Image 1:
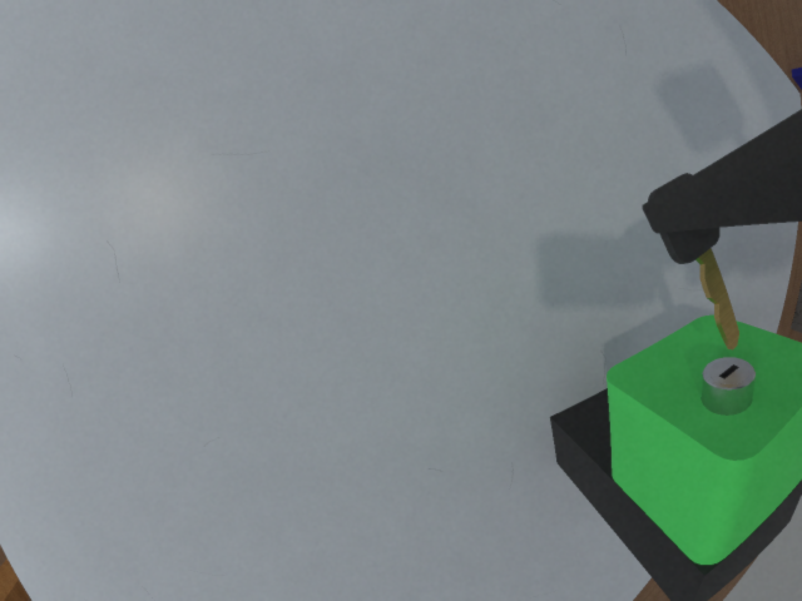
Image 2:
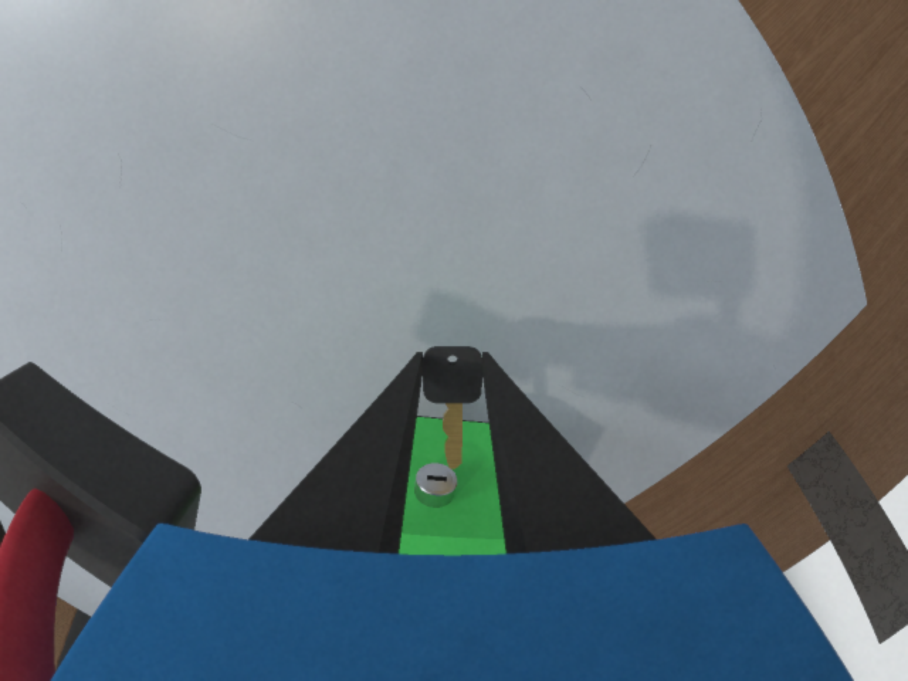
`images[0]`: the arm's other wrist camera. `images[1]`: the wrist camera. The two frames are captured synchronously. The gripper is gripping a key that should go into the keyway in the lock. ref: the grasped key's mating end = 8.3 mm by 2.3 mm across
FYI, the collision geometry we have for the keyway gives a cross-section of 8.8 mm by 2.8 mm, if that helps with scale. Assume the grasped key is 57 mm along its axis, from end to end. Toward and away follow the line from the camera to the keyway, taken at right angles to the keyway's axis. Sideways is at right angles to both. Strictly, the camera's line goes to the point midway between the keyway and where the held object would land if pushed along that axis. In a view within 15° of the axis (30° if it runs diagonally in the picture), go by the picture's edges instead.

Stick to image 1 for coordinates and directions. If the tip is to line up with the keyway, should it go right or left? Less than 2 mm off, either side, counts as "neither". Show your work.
Tip at (732, 347), keyway at (729, 371)
Gap along the axis ≈ 4.7 mm
Pushed straight in, it lands at (732, 360)
Its miss has a component of 2.2 px right
Scale that way ≈ 2.75 px/mm
Offset = 2.2 / 2.75 = 0.8 mm
Answer: neither
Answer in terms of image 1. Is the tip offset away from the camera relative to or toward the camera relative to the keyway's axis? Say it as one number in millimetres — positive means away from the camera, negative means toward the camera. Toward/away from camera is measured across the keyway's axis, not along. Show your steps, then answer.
Image 1: tip at (732, 347), keyway at (729, 371)
Image 2: tip at (452, 467), keyway at (437, 478)
Let g be the gap along the axis, d the offset away from image 1's camera, and s the offset to the right in image 1
s ≈ 0.8 mm
In image 1 it looks 7.8 mm out along the axis: 0.85 g + 0.53 d = 7.8
In image 2 it looks 5.7 mm across the axis (right is positive): 0.72 d + 0.7 s = 5.7
Solving: g = 4.7 mm, d = 7.1 mm
Answer: 7.1
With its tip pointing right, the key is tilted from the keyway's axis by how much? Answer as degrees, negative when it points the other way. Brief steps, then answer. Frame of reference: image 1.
Tip at (732, 347)
50 mm back along its center line: (679, 202)
If it were straight, that would be at (721, 190)
The difference has a component of 44.6 px left
At about 3.07 px/mm, that's 44.6 / 3.07 = 14.5 mm
Its rear end leans asin(14.5 / 50) = 17° that way, so its tip points right
Answer: 17
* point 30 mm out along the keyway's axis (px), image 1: (729, 280)
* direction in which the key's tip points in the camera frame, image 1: [0.47, 0.88, -0.02]
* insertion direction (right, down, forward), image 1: [0.32, 0.92, 0.23]
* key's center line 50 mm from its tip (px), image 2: (452, 363)
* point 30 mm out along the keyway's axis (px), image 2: (446, 432)
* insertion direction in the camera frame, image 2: [-0.15, 0.82, 0.55]
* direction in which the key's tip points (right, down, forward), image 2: [0.00, 0.94, 0.33]
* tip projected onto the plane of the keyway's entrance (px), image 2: (450, 473)
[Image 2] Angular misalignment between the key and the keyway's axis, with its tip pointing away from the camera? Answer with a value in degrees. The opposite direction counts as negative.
-13
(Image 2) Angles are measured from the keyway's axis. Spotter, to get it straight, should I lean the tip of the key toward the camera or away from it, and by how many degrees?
Away from the camera, 13°
